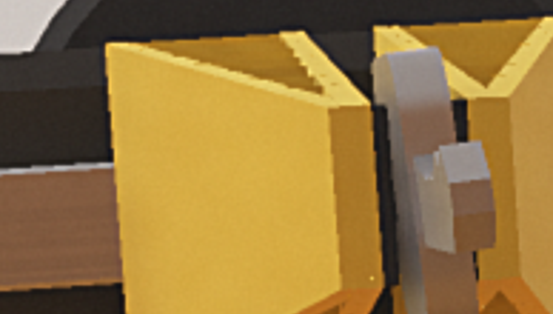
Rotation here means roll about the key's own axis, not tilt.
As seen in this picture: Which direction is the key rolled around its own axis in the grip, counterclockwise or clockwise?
Counterclockwise
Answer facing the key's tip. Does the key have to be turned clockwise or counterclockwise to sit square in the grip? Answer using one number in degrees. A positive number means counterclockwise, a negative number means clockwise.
-4
